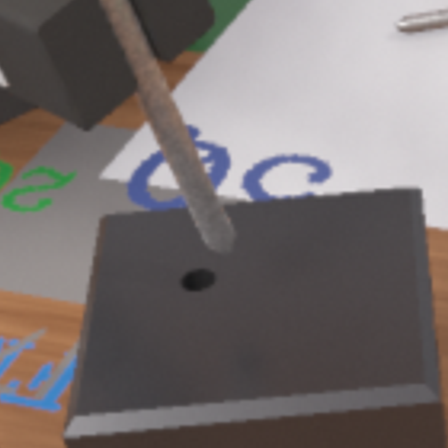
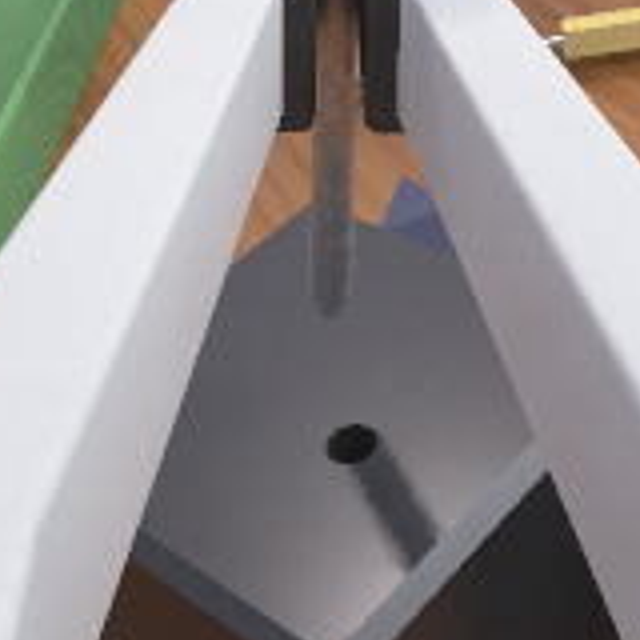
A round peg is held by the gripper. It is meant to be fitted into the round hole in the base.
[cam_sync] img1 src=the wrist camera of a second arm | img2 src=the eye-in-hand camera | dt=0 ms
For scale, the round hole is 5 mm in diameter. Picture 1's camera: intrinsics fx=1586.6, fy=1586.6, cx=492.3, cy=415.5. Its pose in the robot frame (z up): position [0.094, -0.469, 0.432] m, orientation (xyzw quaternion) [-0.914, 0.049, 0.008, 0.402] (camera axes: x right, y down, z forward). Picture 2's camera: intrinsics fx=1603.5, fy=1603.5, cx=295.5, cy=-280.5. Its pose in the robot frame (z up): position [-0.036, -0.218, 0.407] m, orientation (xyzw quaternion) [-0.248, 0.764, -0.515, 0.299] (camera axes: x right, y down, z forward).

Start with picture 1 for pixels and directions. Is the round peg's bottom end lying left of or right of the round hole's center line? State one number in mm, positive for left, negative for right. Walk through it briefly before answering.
Tip at (226, 250), round hole at (198, 280)
Gap along the axis ≈ 8.4 mm
Pushed straight in, it lands at (236, 301)
Its miss has a component of 33.0 px right
Scale that way ≈ 7.43 px/mm
Offset = 33.0 / 7.43 = 4.4 mm
Answer: -4.4
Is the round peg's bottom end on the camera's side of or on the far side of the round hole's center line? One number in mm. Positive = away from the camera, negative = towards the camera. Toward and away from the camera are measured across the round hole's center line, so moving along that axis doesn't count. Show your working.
Picture 1: tip at (226, 250), round hole at (198, 280)
Picture 2: tip at (331, 313), round hole at (351, 444)
Let g be the gap along the axis, d the offset away from picture 1's camera, and s the offset to the right in picture 1
s ≈ 4.4 mm
In picture 1 it looks 3.0 mm out along the axis: 0.81 g + 0.59 d - 0.01 s = 3.0
In picture 2 it looks 11.4 mm out along the axis: 0.76 g - 0.48 d + 0.44 s = 11.4
Solving: g = 8.4 mm, d = -6.4 mm
Answer: -6.4
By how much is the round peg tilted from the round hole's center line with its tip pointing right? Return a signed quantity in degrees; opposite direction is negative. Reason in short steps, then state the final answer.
Tip at (226, 250)
30 mm back along its center line: (143, 73)
If it were straight, that would be at (183, 47)
The difference has a component of 45.0 px left
At about 8.61 px/mm, that's 45.0 / 8.61 = 5.2 mm
Its top leans asin(5.2 / 30) = 10° that way, so its tip points right
Answer: 10
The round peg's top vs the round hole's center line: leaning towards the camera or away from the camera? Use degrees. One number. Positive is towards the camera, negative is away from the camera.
7
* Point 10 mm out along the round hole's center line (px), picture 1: (184, 220)
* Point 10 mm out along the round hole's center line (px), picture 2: (330, 354)
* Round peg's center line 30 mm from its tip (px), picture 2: (335, 31)
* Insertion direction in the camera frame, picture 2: [0.20, 0.94, 0.29]
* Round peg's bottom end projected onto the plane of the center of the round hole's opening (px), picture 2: (348, 385)
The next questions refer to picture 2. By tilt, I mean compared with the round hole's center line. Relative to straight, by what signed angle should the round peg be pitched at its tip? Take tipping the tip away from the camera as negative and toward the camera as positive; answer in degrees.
+2°
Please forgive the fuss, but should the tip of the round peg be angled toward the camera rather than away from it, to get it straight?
Yes
